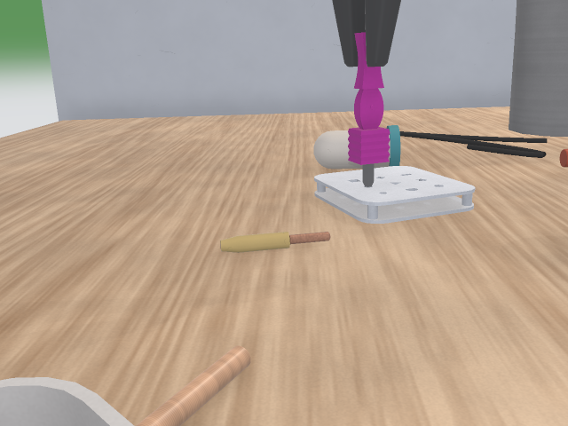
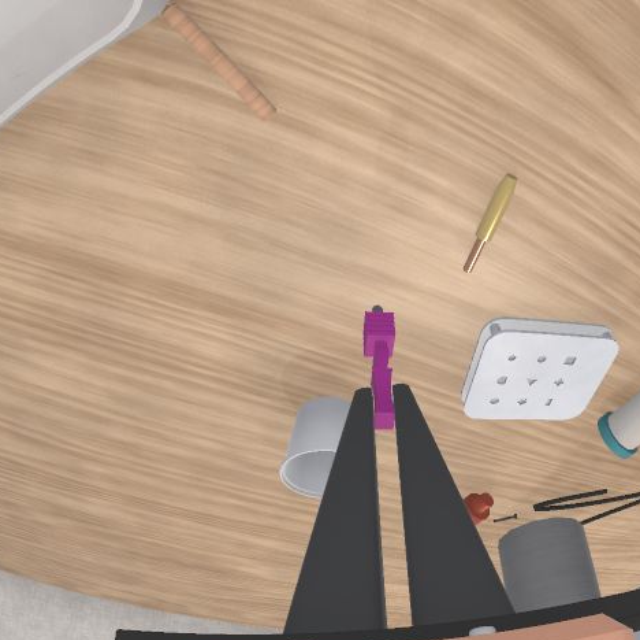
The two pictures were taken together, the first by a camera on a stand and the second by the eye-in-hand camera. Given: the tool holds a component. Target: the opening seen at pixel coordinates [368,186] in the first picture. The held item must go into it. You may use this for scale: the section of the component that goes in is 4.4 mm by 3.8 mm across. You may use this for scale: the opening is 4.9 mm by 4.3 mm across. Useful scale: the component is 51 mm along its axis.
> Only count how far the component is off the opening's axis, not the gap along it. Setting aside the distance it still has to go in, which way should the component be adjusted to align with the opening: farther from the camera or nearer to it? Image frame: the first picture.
Farther
